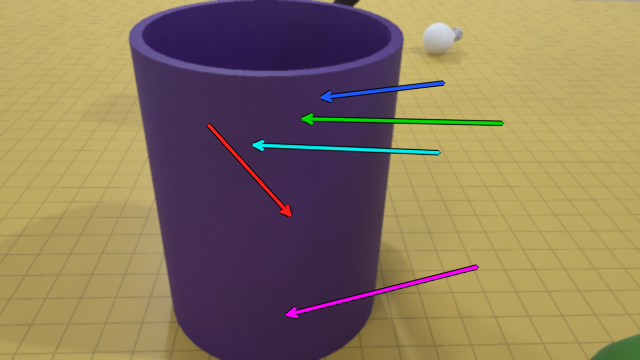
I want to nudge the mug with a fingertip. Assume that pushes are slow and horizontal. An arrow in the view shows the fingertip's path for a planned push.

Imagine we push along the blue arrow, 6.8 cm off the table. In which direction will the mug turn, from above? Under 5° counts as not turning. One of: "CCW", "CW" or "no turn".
CCW
